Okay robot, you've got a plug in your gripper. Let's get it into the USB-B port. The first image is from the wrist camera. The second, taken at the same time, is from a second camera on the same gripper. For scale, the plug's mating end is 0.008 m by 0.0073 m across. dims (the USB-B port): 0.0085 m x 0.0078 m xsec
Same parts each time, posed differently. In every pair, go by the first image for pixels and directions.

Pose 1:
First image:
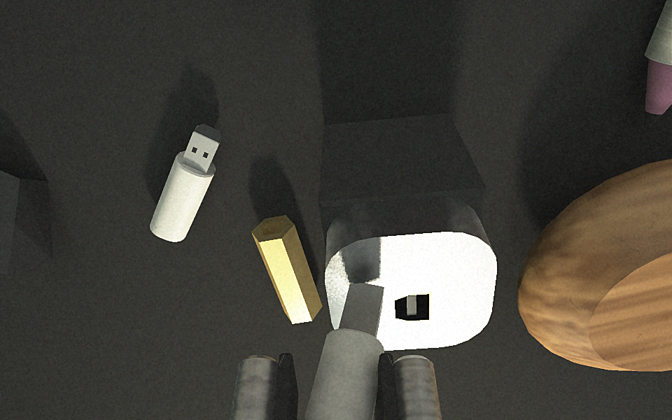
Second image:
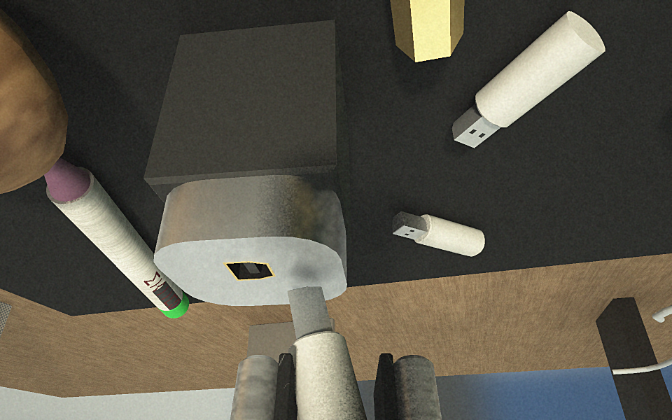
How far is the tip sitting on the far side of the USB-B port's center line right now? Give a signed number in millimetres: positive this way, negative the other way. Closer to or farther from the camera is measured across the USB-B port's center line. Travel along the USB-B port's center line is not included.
-9
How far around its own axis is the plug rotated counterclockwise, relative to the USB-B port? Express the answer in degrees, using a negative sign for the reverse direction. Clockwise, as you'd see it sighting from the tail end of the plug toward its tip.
-6
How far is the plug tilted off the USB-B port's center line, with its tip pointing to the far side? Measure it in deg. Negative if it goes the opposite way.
-10
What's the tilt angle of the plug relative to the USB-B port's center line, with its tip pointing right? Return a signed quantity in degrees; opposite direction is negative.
15
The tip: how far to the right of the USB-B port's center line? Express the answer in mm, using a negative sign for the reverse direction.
-10
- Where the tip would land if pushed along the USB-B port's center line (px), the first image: [366, 283]

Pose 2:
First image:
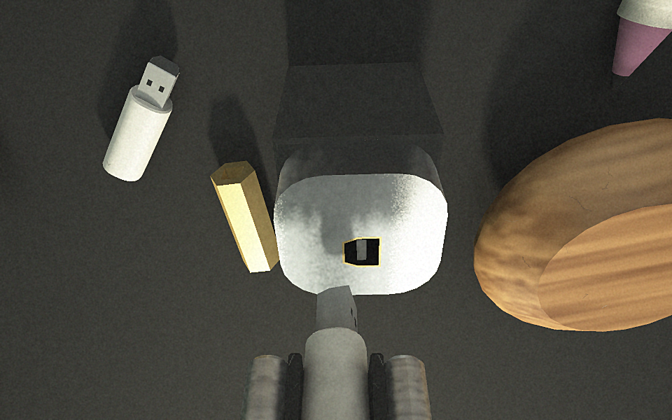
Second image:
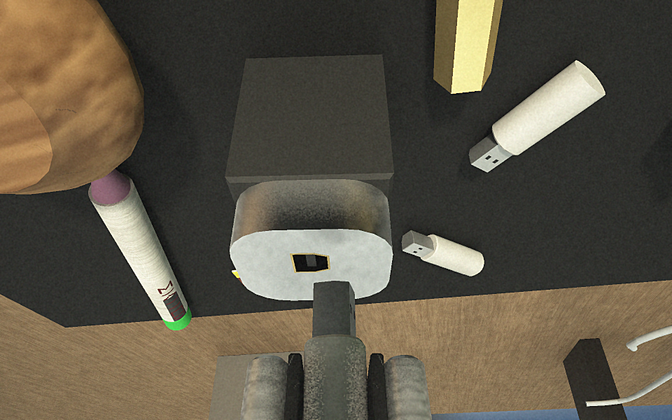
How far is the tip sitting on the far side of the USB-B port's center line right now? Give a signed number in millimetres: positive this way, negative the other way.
5
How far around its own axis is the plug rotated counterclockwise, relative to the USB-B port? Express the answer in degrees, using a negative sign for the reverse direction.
12
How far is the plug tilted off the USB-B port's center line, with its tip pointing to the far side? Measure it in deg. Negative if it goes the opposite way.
0
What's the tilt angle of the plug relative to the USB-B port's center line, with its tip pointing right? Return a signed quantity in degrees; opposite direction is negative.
0
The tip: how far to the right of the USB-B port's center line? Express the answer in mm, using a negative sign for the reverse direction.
-6
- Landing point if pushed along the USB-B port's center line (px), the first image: [336, 268]

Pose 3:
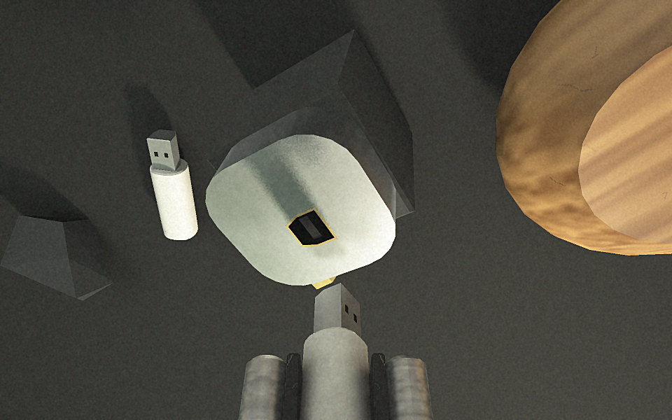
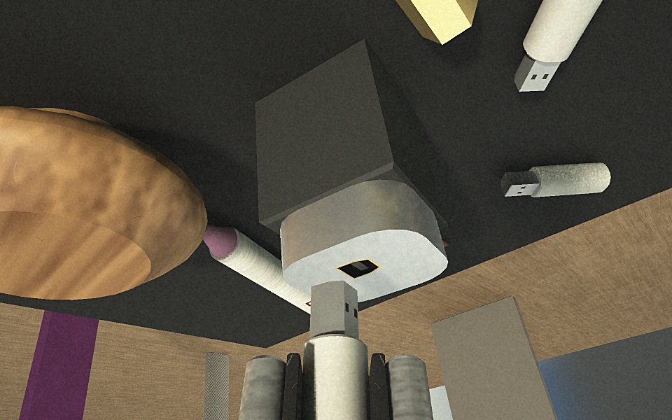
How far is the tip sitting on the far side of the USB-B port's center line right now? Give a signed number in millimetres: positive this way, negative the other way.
10
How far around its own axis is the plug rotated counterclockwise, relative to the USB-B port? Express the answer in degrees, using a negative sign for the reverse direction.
0
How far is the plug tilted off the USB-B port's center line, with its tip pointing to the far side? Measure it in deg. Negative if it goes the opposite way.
-2
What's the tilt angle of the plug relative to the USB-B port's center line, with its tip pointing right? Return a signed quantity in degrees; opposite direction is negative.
-7
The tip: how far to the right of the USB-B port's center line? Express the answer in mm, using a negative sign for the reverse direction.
9
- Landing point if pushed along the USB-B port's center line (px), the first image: [340, 269]

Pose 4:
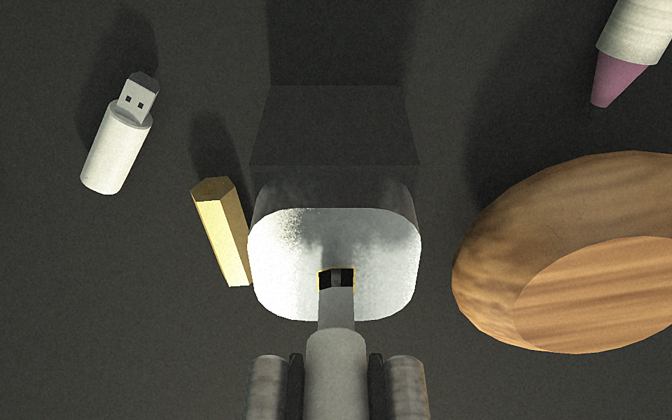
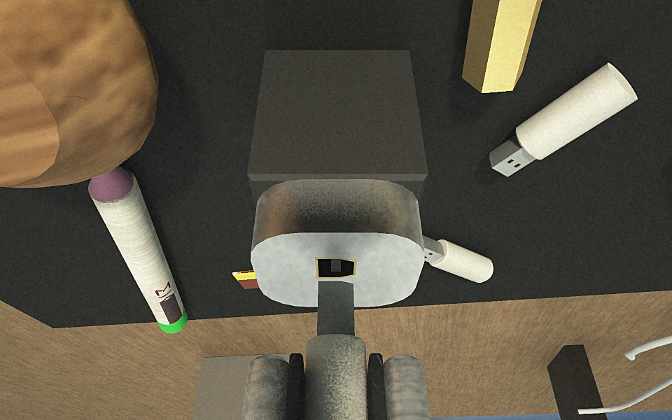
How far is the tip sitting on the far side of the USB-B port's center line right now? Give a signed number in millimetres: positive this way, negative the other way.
0
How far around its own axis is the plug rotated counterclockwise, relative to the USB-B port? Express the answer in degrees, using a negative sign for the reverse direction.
0
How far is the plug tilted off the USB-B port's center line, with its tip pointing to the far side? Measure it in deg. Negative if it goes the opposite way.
0
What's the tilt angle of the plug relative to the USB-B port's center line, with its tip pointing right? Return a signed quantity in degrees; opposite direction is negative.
0
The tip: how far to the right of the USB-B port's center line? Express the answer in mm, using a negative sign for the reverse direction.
0
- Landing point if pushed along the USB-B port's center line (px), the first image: [335, 281]
